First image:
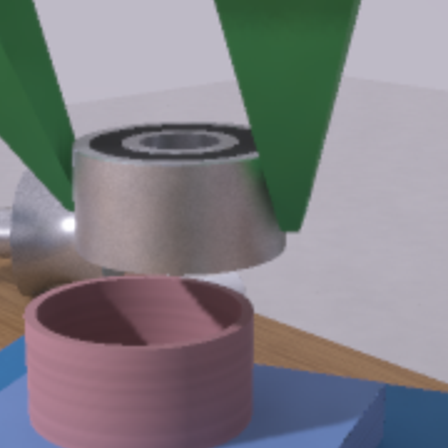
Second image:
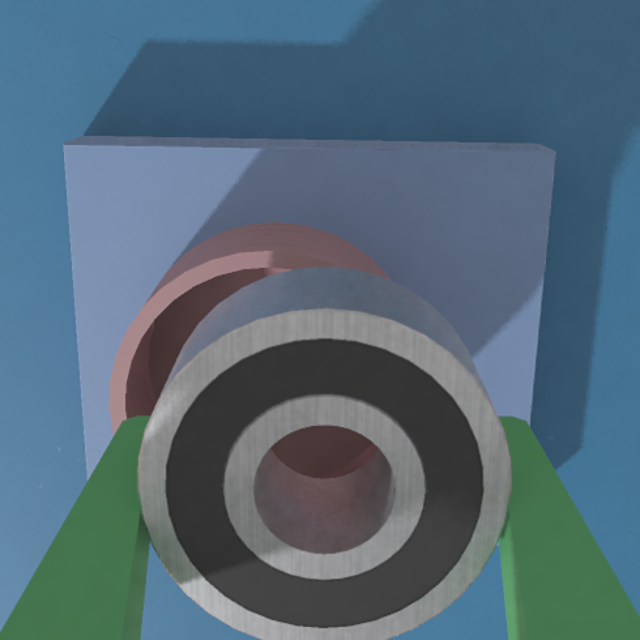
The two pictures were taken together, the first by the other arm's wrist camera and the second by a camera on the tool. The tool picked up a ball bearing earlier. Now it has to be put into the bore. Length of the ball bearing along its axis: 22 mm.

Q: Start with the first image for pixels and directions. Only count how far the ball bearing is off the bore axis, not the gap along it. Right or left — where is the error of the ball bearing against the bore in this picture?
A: Right

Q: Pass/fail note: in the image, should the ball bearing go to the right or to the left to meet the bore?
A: To the left

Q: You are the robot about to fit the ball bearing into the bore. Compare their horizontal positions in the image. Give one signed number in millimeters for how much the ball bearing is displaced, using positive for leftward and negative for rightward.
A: -9 mm
